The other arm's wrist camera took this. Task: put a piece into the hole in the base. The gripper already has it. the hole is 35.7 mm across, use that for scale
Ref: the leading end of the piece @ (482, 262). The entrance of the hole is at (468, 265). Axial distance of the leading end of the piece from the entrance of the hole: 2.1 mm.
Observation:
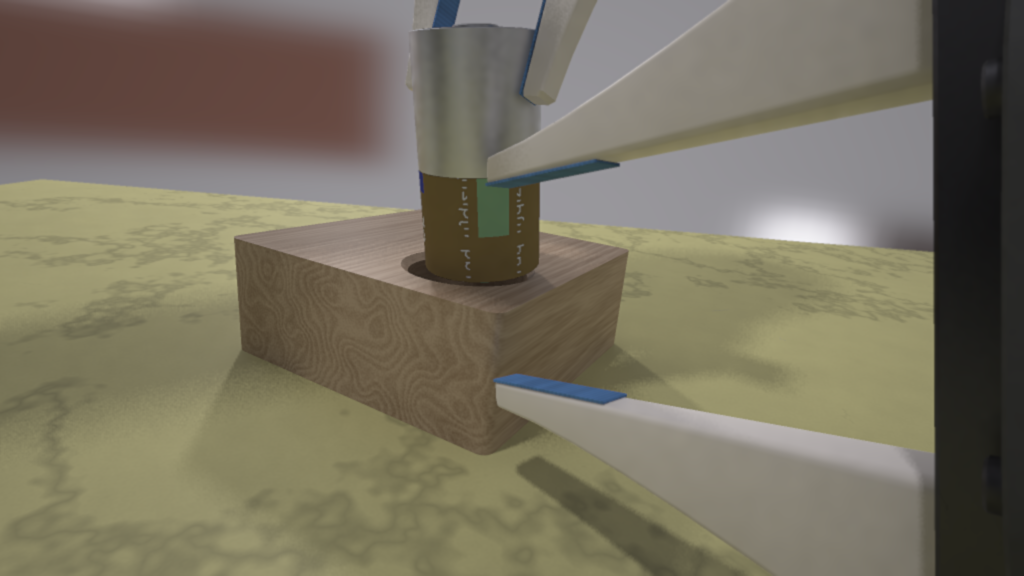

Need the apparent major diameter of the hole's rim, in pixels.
120 px
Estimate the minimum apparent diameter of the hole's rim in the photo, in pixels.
32 px
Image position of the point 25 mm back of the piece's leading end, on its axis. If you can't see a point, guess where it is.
(480, 176)
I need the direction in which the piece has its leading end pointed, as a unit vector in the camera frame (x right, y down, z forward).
[0.01, 0.92, 0.38]
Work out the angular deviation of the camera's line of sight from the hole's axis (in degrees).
75°
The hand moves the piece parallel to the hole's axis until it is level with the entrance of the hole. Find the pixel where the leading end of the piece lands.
(482, 269)
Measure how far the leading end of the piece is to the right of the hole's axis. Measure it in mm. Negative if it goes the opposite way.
4
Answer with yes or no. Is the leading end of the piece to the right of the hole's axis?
Yes
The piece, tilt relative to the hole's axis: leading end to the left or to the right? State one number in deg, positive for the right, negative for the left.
6
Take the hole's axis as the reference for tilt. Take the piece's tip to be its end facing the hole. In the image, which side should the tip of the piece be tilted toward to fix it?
Left
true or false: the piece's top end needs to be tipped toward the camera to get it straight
false
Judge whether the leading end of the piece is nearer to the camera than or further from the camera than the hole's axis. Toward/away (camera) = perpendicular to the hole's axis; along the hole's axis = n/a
Nearer
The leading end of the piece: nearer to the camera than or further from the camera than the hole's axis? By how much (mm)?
Nearer, 3 mm
